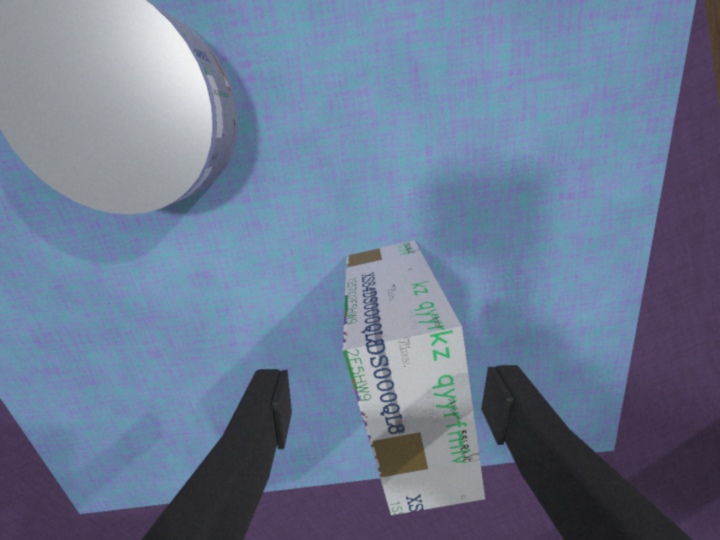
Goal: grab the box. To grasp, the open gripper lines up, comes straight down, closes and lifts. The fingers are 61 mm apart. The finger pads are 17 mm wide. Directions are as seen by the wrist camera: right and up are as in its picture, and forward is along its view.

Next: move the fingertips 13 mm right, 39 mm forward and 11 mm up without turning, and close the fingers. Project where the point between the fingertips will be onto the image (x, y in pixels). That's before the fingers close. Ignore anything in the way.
(410, 332)

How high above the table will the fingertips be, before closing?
60 mm

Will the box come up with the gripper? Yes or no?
Yes
